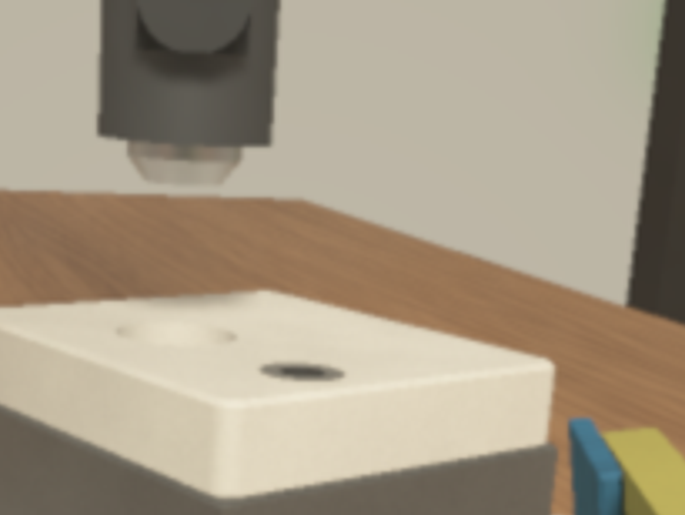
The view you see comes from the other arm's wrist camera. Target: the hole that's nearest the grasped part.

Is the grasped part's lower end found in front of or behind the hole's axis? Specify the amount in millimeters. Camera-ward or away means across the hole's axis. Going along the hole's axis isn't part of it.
Unclear from this view: somewhere between 10 mm in front and 2 mm behind. A closer look or another angle would help.
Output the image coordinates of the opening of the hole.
[176, 333]
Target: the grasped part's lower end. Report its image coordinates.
[182, 182]
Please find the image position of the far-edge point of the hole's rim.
[176, 323]
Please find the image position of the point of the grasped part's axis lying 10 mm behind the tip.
[186, 111]
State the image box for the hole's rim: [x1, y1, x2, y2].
[115, 322, 237, 345]
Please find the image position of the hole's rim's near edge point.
[175, 345]
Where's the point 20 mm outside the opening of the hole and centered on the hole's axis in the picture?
[182, 198]
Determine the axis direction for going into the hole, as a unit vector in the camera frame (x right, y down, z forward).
[-0.06, 0.96, 0.27]
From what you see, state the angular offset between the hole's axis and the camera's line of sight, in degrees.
79
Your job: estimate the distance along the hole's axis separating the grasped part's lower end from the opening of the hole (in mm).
22
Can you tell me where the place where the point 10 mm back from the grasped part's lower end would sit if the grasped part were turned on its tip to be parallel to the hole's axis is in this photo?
[186, 111]
